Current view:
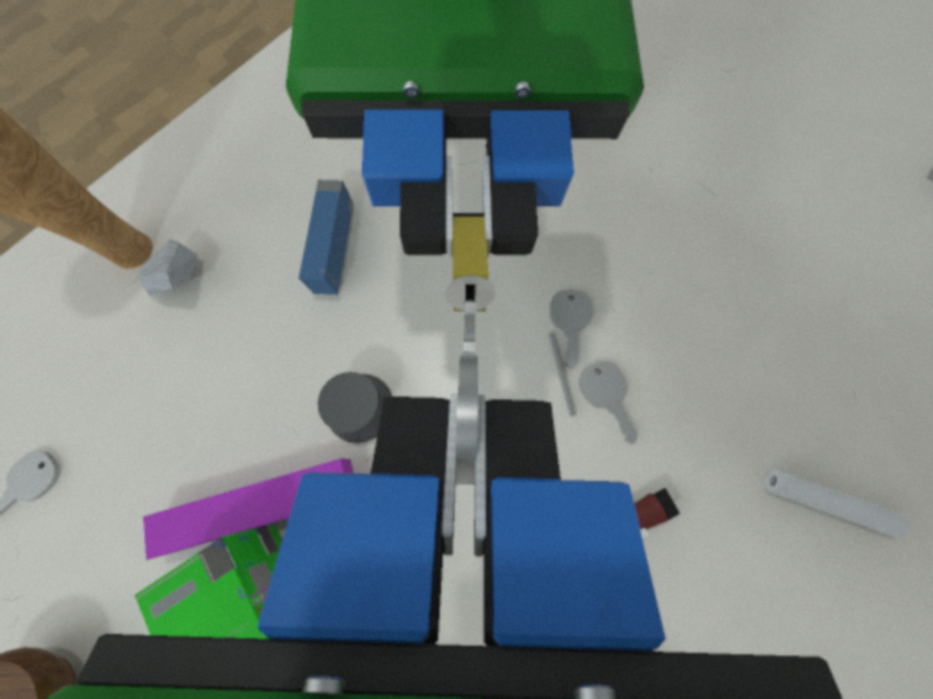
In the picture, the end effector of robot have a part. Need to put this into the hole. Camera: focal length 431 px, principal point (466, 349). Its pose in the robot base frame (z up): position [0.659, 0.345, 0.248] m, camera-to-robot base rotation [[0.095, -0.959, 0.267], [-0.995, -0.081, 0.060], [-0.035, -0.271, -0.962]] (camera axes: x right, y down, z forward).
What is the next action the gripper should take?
Swing the part's back end 2 deg right and 6 deg farther from the camera, pivoting on its tip. Move the part 1.4 mm farther from the camera. Then guide it straight in.

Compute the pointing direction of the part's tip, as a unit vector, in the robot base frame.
[0.90, 0.08, -0.43]

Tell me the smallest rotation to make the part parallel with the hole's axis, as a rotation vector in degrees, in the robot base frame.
[2, -5, 2]

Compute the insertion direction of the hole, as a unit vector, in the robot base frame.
[0.93, 0.12, -0.34]

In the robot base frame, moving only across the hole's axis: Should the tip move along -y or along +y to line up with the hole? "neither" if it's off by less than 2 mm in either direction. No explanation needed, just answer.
neither

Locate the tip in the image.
(470, 304)

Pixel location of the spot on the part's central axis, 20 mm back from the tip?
(468, 361)

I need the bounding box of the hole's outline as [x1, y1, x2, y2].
[464, 283, 476, 304]

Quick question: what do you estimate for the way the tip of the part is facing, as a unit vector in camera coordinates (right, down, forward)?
[0.03, -0.75, 0.66]

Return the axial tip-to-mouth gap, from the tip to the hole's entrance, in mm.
4.9

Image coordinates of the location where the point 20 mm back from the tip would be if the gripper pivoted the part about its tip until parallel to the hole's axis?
(472, 366)

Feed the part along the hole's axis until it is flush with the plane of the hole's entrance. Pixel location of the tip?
(469, 290)
